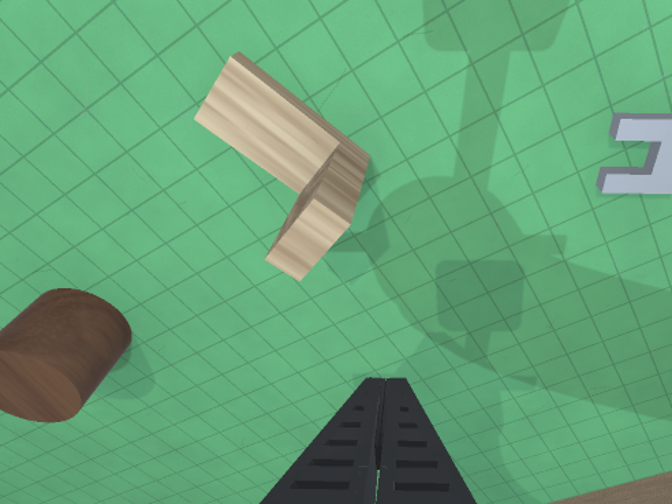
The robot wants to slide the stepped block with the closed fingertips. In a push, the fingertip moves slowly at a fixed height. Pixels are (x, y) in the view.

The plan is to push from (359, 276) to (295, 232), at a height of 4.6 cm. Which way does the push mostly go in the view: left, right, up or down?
left

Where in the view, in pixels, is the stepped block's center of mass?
(304, 173)

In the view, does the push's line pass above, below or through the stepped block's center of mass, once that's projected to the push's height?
Below it

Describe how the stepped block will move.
It slides, and turns clockwise by about 40° (seen from above).
